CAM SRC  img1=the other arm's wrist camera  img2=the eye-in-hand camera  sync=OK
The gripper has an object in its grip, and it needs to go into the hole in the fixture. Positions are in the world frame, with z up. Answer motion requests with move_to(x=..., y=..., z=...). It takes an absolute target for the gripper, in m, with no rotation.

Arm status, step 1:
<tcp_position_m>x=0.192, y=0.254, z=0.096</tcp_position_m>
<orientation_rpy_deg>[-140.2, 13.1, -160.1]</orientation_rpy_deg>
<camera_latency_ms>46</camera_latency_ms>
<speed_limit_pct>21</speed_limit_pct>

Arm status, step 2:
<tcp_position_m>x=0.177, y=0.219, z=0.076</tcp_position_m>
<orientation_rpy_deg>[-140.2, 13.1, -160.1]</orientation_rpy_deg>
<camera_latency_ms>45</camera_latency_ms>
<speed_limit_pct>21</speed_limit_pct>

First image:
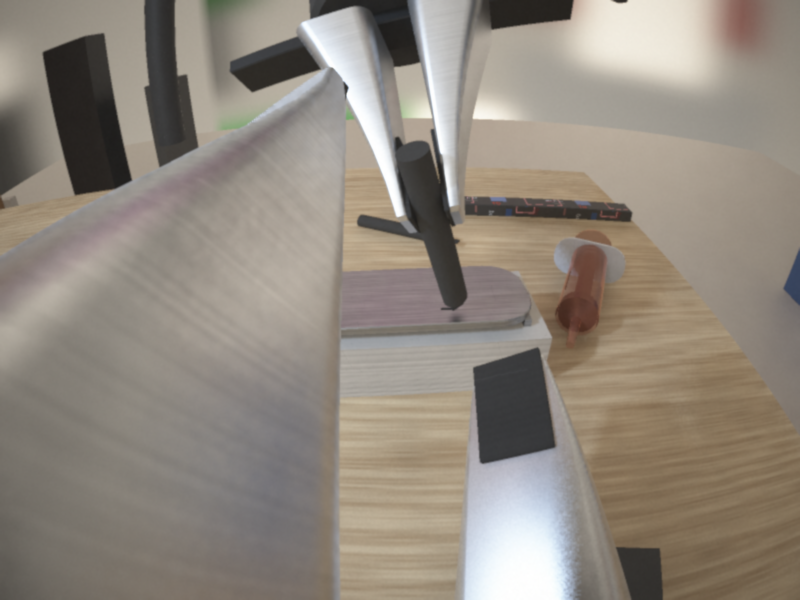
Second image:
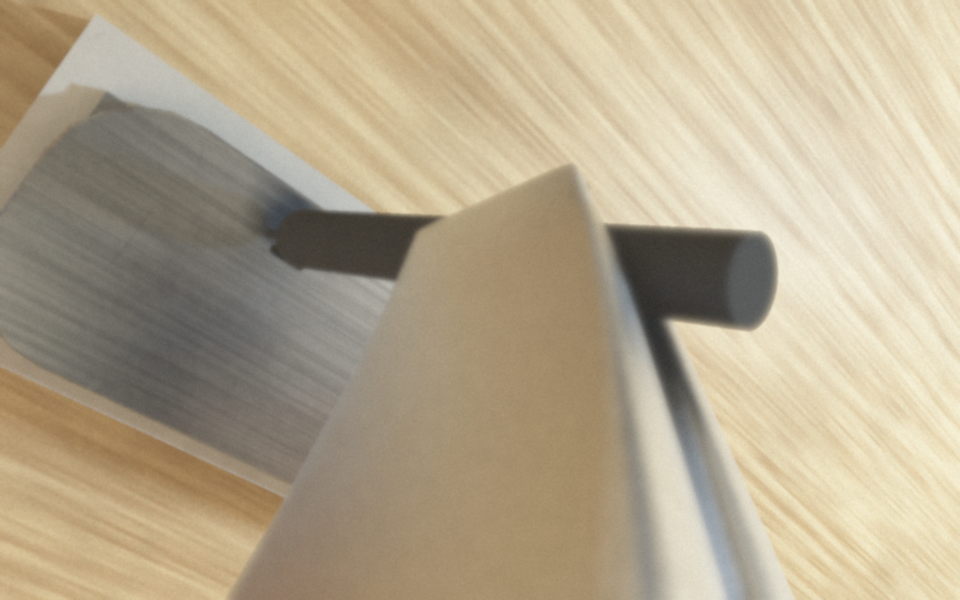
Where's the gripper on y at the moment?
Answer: 0.219 m
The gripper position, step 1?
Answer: x=0.192, y=0.254, z=0.096
